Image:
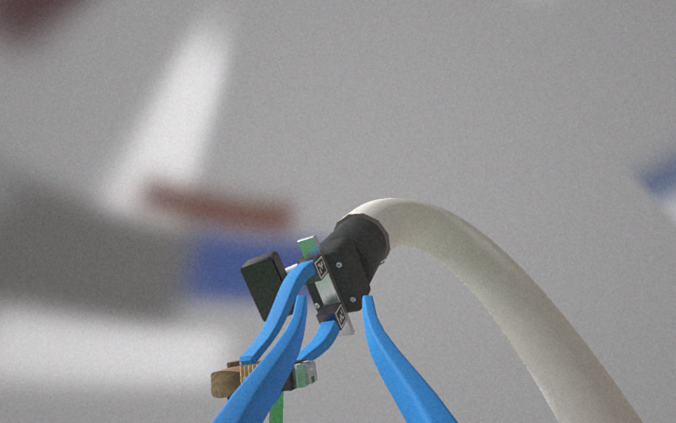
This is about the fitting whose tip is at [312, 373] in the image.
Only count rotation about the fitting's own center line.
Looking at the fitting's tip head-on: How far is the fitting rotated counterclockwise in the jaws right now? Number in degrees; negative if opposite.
-29

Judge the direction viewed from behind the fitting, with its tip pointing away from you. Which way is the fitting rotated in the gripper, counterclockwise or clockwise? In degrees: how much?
Counterclockwise, 29°

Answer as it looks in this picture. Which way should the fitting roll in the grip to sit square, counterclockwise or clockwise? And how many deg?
Counterclockwise, 29°

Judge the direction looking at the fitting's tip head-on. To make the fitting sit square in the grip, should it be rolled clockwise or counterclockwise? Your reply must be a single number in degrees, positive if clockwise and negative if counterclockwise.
-29
